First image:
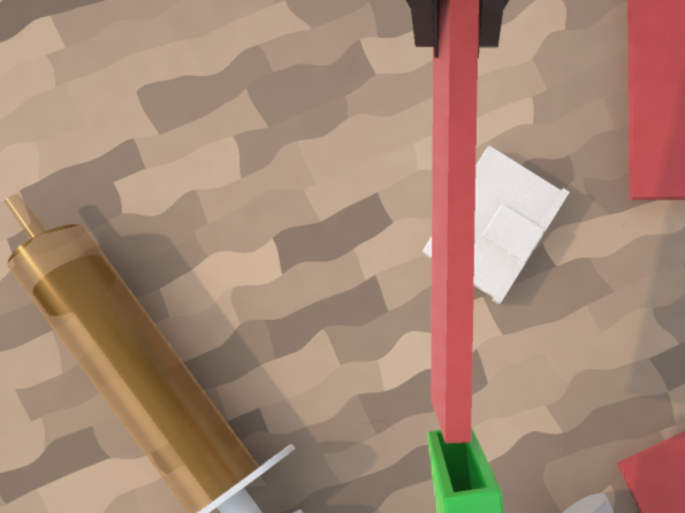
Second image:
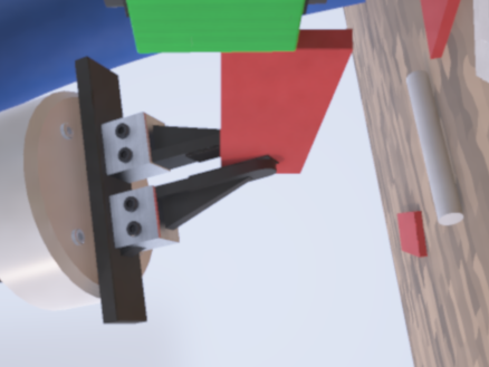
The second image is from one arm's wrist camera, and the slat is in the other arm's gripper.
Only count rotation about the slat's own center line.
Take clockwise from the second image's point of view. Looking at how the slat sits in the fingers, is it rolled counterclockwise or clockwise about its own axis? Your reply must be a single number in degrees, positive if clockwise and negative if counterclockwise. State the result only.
+7
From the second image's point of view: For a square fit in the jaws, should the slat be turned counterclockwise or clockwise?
Counterclockwise
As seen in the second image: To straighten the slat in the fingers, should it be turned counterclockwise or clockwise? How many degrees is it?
Counterclockwise, 7°
